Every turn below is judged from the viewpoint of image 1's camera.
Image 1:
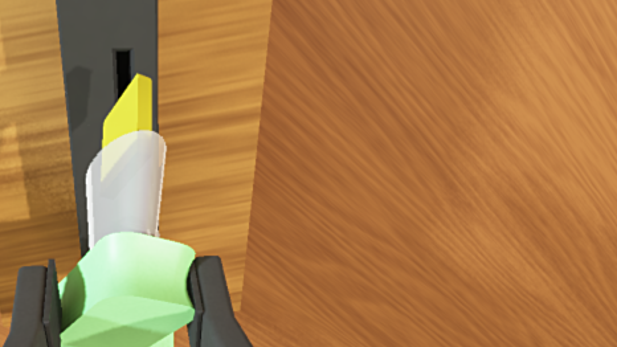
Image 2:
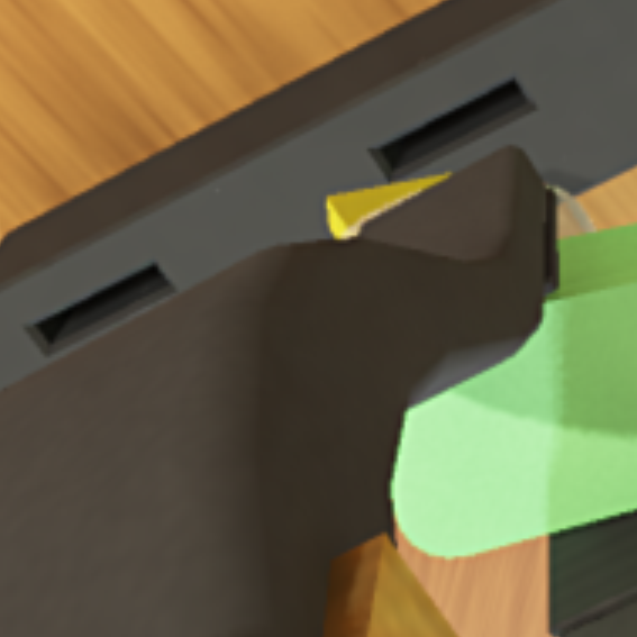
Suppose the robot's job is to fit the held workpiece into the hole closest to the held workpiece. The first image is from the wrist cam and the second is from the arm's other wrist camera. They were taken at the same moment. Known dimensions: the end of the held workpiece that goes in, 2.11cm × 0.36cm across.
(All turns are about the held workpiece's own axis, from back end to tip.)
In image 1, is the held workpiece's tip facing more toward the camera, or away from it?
Away
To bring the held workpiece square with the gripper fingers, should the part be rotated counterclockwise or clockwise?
Counterclockwise
